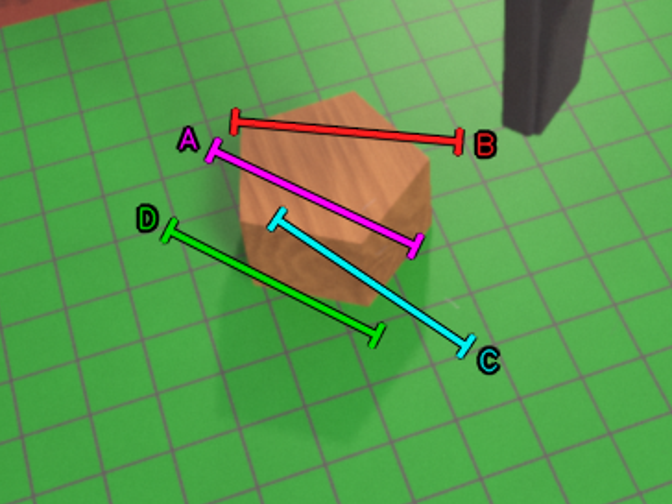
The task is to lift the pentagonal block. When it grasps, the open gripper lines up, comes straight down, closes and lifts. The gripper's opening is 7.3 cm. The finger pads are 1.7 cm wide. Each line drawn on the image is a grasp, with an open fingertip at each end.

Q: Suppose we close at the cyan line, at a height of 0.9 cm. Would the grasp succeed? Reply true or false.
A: false
